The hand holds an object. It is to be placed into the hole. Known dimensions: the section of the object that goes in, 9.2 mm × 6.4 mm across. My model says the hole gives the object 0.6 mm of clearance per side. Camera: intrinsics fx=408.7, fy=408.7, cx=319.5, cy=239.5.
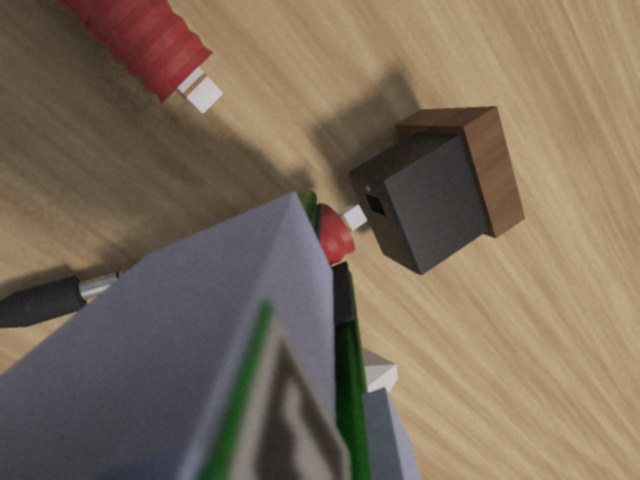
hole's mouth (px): (375, 204)
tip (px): (357, 212)
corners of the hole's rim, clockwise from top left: (364, 193), (378, 198), (386, 217), (372, 211)
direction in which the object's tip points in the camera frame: [0.80, -0.54, 0.26]
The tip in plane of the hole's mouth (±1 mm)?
no
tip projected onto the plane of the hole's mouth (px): (372, 203)
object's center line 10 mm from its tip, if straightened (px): (334, 227)
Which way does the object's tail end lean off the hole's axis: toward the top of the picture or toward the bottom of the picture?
down
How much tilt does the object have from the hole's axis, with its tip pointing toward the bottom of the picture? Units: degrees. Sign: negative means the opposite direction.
-2
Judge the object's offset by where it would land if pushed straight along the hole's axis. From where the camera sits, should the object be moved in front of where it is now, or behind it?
in front
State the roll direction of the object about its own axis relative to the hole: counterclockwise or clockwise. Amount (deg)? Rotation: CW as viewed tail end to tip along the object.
counterclockwise, 12 degrees
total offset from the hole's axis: 2 mm
